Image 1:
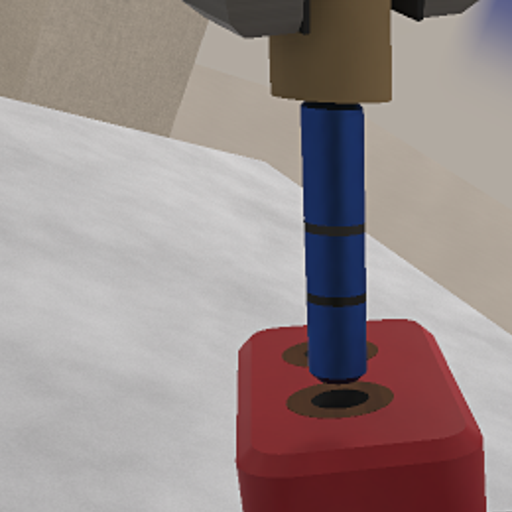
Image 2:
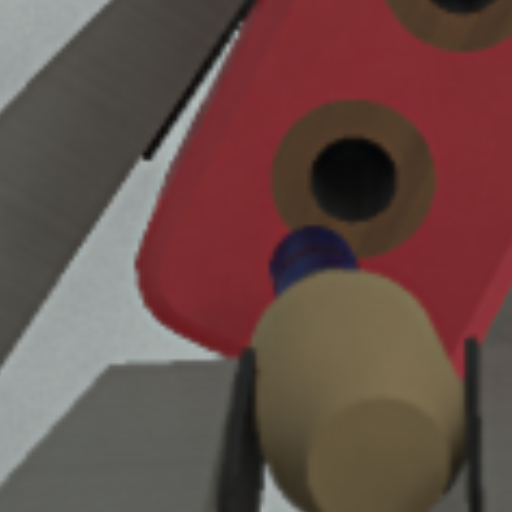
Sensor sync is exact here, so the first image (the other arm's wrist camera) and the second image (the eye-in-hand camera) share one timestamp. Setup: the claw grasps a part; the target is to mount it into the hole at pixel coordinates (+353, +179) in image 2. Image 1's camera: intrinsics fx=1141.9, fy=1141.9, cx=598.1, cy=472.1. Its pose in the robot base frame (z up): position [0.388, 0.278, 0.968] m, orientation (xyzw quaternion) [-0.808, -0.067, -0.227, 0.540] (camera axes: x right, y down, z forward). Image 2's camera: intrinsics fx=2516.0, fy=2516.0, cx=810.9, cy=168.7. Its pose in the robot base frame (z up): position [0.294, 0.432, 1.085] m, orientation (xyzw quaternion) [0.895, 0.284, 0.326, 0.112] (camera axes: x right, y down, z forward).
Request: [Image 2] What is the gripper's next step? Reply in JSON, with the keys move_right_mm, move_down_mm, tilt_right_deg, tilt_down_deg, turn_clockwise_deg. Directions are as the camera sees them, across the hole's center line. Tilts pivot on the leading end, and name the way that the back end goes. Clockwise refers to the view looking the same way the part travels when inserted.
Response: {"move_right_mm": 3.3, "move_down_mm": -5.6, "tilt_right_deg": -4, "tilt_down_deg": -1, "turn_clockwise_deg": 0}
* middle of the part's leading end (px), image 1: x=338, y=378
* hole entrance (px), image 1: x=340, y=399
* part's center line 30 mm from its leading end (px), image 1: x=331, y=97
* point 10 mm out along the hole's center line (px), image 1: x=332, y=317
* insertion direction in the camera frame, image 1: [0.00, 0.91, 0.41]
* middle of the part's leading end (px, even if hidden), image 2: x=311, y=264
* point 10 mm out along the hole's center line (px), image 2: x=355, y=201
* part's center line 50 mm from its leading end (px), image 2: x=372, y=448
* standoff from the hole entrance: 4.9 mm
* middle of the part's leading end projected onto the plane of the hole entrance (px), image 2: x=311, y=252
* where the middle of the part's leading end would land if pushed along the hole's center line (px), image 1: x=342, y=418
